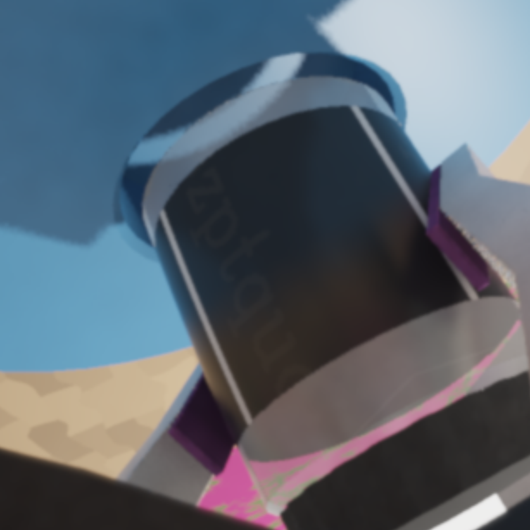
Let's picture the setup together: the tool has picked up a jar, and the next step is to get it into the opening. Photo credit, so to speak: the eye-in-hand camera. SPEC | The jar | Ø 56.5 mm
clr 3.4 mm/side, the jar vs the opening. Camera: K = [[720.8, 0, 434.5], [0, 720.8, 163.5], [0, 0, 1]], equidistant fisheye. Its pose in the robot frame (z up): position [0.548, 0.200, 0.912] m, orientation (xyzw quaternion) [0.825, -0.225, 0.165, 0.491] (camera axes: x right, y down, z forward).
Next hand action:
It's lined up and straight, so guide it straight in.
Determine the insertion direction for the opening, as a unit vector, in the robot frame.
[0.00, 0.00, -1.00]
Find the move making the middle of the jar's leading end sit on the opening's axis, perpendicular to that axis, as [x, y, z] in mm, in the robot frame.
[-0.9, -0.9, 0.0]
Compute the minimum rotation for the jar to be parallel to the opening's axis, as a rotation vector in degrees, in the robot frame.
[0, 0, 0]
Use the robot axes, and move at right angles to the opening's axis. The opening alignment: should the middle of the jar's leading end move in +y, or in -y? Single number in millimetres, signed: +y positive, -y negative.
-0.9
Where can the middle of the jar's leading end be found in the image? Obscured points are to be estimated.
(269, 170)
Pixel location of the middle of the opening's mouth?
(267, 174)
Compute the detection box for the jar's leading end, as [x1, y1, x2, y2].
[150, 78, 379, 246]
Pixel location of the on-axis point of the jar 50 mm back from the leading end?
(378, 378)
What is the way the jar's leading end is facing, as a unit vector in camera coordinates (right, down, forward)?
[-0.49, -0.74, 0.46]
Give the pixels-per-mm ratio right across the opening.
4.7
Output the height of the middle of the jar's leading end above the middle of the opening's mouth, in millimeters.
0.2 mm
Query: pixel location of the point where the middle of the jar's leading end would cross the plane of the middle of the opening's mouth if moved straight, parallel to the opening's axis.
(269, 169)
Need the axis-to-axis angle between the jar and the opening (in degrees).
0°
